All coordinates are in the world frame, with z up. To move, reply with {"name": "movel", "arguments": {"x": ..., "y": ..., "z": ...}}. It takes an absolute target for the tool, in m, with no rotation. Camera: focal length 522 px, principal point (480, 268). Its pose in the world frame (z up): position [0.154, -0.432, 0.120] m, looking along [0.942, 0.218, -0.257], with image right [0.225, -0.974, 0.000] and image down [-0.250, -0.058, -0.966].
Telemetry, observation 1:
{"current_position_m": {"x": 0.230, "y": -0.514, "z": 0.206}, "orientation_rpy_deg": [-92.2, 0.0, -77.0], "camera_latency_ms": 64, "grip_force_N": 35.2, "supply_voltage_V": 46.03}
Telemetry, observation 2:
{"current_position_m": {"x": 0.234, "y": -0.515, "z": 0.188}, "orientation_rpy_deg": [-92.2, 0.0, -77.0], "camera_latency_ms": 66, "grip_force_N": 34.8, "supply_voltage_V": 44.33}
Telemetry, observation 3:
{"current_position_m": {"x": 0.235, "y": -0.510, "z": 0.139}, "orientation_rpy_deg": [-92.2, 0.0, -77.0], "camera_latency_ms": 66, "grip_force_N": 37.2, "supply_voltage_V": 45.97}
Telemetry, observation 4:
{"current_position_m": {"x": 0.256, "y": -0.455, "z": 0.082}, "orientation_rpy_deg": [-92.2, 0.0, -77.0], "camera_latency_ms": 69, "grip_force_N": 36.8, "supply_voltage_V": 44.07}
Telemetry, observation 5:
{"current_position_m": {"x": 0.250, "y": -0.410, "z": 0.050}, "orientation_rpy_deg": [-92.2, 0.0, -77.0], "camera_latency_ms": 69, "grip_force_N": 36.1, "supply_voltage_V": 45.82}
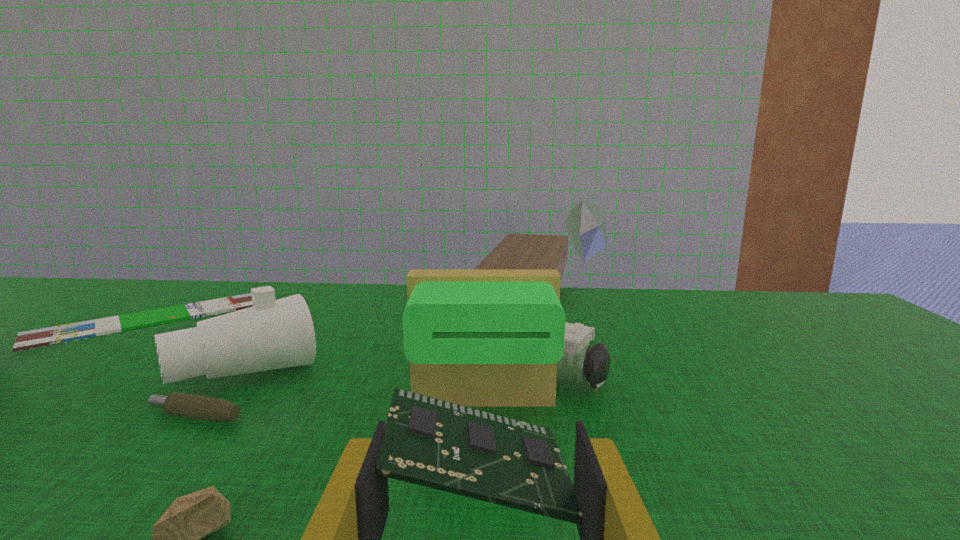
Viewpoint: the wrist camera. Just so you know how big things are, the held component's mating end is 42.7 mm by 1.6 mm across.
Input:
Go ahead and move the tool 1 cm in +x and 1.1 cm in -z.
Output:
{"name": "movel", "arguments": {"x": 0.260, "y": -0.410, "z": 0.039}}
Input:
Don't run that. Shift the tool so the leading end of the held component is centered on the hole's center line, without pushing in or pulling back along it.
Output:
{"name": "movel", "arguments": {"x": 0.251, "y": -0.416, "z": 0.047}}
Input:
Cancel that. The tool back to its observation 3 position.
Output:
{"name": "movel", "arguments": {"x": 0.235, "y": -0.510, "z": 0.139}}
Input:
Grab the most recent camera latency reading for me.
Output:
69 ms
